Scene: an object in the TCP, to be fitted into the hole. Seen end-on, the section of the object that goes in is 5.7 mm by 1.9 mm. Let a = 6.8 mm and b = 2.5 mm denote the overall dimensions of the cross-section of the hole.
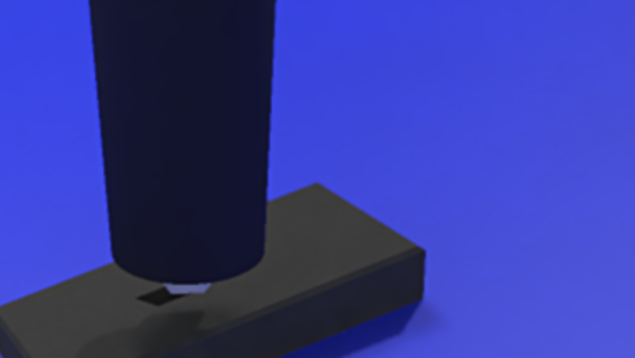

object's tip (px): (187, 287)
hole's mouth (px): (169, 293)
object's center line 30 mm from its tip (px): (181, 39)
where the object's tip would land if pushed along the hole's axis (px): (188, 304)
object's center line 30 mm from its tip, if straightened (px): (159, 15)
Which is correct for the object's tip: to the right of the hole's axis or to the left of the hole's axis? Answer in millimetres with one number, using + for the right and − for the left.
+1.7
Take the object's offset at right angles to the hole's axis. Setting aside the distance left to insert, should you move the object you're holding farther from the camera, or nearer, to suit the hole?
Farther
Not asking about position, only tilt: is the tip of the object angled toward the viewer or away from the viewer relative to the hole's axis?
away
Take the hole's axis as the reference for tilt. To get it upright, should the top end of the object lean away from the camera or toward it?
away
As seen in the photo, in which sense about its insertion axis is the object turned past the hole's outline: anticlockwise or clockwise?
clockwise
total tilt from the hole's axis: 9°
